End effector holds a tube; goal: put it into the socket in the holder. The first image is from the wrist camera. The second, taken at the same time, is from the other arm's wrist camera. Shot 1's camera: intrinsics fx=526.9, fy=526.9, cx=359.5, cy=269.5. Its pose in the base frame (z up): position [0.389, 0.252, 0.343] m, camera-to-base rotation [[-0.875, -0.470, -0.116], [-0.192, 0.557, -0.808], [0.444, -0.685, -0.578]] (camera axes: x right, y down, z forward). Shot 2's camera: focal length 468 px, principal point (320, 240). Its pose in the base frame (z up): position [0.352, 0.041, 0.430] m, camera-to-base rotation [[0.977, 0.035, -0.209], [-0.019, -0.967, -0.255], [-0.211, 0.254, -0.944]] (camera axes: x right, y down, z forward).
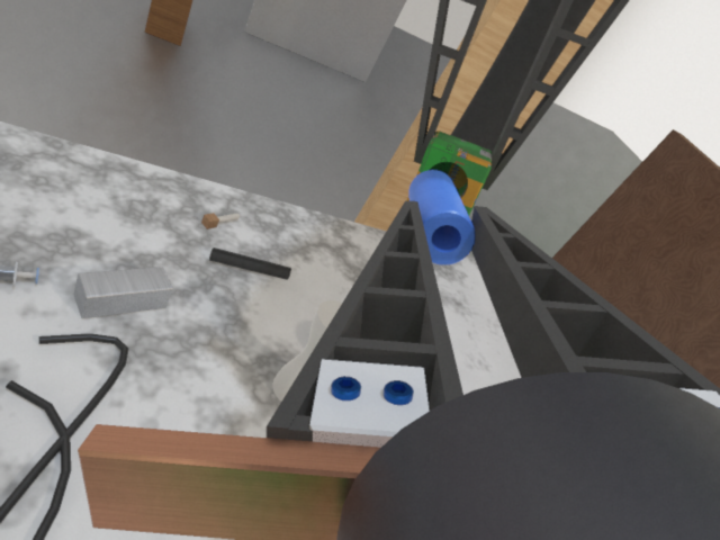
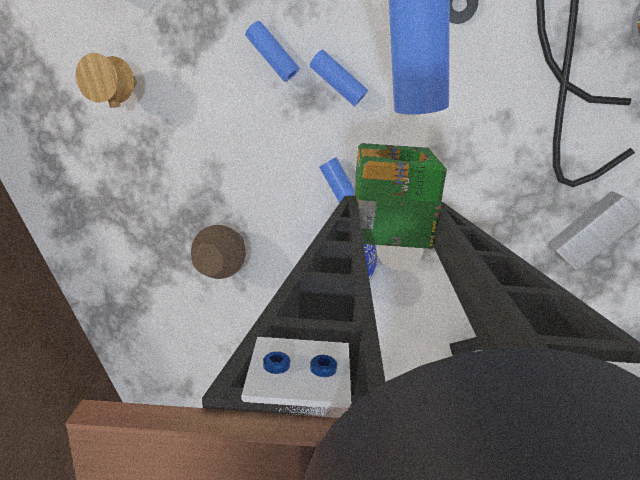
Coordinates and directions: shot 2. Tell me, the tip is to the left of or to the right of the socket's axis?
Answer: Right
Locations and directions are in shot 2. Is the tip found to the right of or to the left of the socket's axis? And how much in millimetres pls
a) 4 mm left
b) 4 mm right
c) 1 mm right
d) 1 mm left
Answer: b
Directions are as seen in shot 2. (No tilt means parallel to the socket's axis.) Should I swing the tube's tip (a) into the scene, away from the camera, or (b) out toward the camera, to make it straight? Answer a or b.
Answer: b
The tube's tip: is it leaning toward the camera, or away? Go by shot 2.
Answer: away
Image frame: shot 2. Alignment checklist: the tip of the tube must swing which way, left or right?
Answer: left
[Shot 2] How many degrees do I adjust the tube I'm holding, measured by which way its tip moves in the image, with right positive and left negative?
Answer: -10°
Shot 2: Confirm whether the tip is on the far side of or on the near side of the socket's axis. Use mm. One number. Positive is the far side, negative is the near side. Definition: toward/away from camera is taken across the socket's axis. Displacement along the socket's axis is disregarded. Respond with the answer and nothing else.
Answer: 2
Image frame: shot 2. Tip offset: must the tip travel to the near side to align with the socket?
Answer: Yes
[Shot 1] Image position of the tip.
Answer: (431, 192)
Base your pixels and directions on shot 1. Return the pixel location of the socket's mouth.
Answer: (446, 183)
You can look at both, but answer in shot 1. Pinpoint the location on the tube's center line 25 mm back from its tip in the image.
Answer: (437, 210)
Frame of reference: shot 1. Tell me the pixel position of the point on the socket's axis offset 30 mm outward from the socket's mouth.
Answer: (439, 202)
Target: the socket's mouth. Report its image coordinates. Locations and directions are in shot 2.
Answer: (402, 154)
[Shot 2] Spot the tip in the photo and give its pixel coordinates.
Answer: (421, 107)
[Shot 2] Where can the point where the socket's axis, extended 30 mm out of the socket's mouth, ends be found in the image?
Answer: (414, 70)
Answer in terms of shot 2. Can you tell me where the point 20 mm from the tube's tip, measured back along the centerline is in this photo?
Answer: (419, 49)
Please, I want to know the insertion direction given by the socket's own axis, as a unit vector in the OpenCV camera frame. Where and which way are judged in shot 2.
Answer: [-0.06, 0.92, 0.39]
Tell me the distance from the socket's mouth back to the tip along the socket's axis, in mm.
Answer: 17 mm
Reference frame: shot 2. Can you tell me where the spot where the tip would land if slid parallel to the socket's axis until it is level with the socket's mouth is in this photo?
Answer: (414, 155)
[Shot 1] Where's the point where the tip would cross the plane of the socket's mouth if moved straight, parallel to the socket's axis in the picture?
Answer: (435, 182)
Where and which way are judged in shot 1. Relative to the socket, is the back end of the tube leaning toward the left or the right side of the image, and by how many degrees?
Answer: Toward the right side, 11 degrees
